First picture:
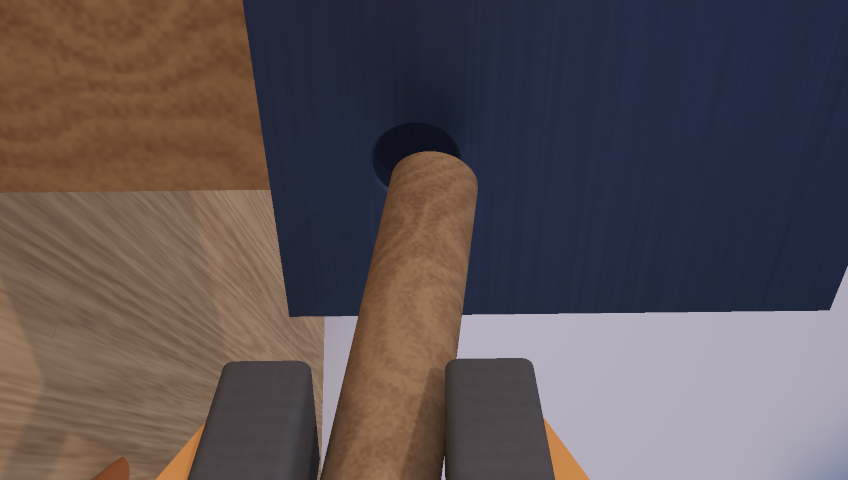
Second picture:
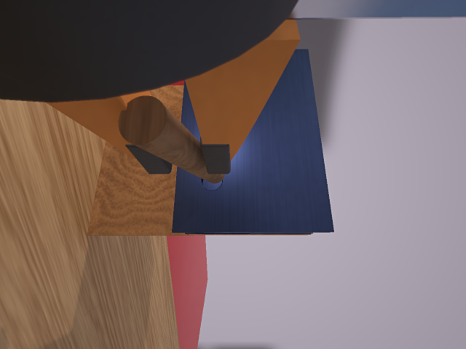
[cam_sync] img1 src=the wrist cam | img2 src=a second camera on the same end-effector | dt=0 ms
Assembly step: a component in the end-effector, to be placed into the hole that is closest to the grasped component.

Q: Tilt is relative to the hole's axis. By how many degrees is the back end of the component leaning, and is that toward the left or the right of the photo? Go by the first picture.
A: 8°, toward the left.
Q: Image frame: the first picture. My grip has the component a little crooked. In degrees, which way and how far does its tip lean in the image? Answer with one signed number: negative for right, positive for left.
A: -8°
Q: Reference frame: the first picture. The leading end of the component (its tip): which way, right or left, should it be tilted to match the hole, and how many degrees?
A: Left, 8°
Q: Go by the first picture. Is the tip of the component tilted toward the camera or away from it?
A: toward
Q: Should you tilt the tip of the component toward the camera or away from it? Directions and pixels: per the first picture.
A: away
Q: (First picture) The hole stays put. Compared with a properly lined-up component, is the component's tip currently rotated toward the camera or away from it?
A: The tip is rotated 8° toward the camera.
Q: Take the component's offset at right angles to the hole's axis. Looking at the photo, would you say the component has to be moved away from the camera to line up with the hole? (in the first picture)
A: Yes
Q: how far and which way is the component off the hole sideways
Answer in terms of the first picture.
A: 2.9 mm right
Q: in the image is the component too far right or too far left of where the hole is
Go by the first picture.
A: too far right
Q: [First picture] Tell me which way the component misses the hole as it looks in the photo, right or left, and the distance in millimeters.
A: Right, 2.9 millimeters
